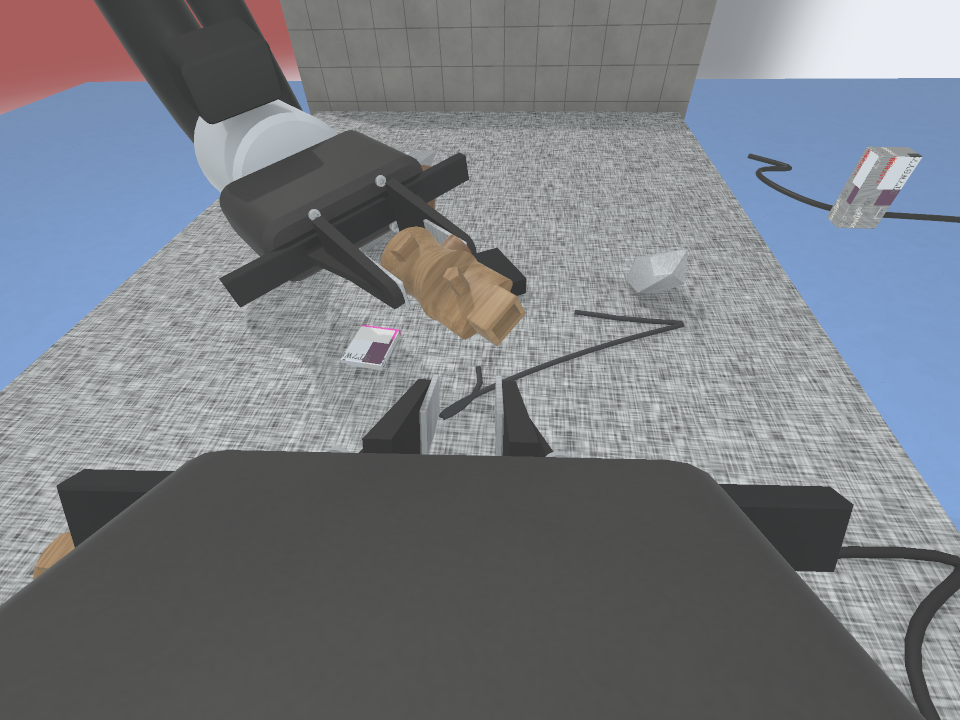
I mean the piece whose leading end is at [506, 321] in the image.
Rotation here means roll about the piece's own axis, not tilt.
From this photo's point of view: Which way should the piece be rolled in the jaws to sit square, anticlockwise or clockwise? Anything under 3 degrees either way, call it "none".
Clockwise
